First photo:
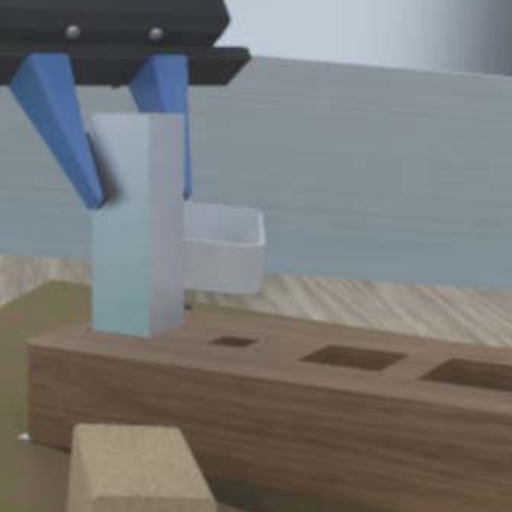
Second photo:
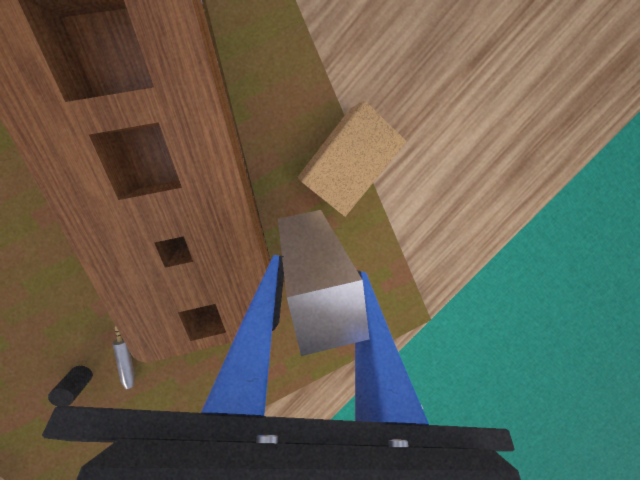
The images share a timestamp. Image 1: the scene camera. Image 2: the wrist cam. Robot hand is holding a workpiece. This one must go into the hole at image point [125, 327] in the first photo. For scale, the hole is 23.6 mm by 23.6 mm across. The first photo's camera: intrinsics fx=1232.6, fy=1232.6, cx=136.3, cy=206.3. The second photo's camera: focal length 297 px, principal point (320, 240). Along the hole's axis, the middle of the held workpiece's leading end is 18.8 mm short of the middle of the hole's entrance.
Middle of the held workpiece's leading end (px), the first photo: (138, 327)
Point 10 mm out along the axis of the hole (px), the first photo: (125, 304)
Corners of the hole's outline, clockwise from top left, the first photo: (87, 329), (117, 320), (163, 326), (134, 335)
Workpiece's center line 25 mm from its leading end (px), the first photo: (138, 256)
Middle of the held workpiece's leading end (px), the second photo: (303, 234)
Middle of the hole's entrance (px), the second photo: (202, 322)
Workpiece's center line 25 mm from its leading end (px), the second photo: (309, 253)
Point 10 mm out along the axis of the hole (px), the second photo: (199, 333)
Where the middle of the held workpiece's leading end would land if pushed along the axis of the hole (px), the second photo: (299, 223)
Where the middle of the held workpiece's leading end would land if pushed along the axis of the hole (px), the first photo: (138, 380)
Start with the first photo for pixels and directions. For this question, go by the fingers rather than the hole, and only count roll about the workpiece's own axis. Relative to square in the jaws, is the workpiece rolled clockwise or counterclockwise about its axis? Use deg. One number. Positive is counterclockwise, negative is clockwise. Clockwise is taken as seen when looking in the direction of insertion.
26
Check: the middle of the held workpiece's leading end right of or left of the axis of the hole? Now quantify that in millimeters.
4.8 mm right
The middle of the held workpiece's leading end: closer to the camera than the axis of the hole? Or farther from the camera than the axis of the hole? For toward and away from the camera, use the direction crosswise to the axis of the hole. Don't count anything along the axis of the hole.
Closer
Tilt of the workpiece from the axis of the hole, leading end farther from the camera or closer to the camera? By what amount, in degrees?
0°
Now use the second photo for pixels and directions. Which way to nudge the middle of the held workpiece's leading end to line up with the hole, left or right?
Left
